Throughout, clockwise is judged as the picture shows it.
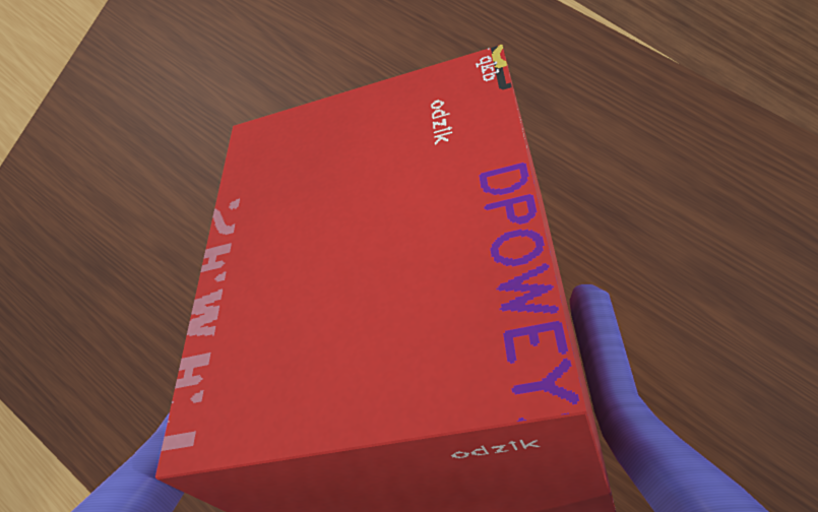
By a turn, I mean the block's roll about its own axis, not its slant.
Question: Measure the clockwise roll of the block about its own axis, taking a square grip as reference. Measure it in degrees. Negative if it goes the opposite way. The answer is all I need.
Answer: -18
